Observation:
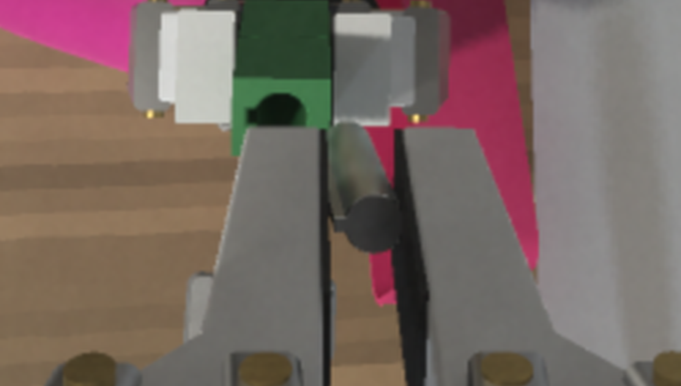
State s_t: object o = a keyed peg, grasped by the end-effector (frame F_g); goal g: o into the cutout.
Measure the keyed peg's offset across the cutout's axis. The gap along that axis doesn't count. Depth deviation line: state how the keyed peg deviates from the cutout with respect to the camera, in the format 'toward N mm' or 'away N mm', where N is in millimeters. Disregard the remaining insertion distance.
away 1 mm

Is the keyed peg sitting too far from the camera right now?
Yes

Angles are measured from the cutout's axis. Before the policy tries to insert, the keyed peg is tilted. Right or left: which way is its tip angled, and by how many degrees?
Left, 3 degrees

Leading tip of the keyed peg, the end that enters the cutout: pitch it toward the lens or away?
Toward the lens

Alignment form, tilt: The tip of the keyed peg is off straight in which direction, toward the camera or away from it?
The tip is off straight by 11° away from the camera.

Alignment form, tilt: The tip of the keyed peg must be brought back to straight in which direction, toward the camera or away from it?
The tip must be brought back 11° toward the camera.

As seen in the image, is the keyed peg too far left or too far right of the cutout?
Too far right

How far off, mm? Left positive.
-10 mm
